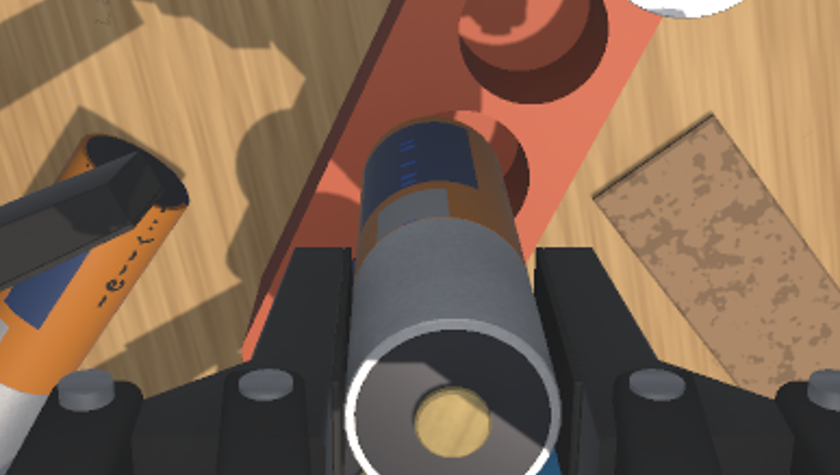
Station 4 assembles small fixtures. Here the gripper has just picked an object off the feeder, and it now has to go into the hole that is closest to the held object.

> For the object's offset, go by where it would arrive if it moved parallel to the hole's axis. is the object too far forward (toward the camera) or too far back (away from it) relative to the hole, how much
too far forward, 2 mm
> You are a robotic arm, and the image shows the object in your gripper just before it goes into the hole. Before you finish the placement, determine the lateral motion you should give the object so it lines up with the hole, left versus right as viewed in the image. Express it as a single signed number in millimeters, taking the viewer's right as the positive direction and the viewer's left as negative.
+4 mm
